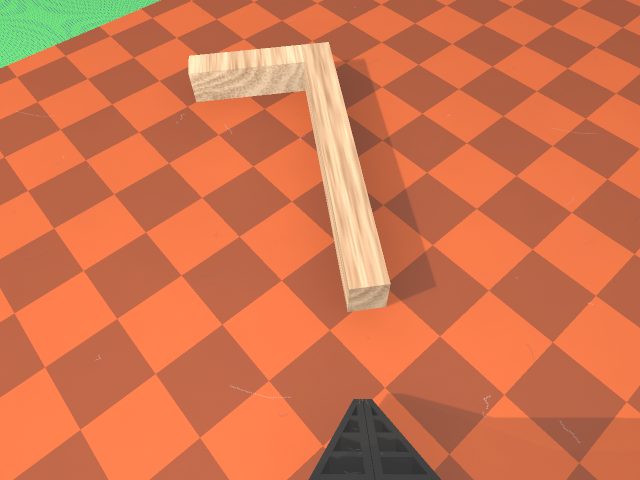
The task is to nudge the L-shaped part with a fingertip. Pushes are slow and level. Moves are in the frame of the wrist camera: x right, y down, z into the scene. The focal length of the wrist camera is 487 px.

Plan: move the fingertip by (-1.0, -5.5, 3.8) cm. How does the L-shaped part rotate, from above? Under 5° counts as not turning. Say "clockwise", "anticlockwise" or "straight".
straight
